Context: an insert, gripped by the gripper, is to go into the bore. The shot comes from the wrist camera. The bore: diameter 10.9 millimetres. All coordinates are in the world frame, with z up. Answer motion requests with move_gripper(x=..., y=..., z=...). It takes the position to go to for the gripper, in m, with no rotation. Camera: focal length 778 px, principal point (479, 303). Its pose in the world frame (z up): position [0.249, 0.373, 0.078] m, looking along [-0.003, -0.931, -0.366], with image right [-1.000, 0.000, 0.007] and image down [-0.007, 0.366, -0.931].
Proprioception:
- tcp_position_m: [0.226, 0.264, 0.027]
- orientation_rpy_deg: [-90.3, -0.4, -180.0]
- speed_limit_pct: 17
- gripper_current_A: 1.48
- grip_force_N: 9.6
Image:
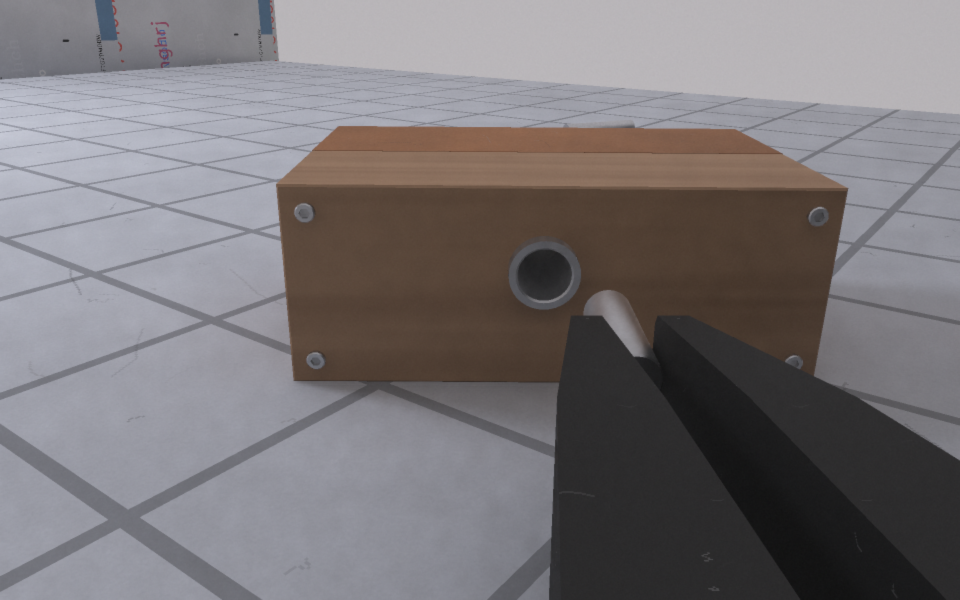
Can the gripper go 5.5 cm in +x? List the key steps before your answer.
Now at [0.226, 0.264, 0.027]
Move by [0.055, 0.000, 0.000]
x: 0.226 + 0.055 = 0.281
y: 0.264 + 0.000 = 0.264
z: 0.027 + 0.000 = 0.027
So: move_gripper(x=0.281, y=0.264, z=0.027)
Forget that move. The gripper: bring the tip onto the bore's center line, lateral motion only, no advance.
move_gripper(x=0.235, y=0.264, z=0.026)
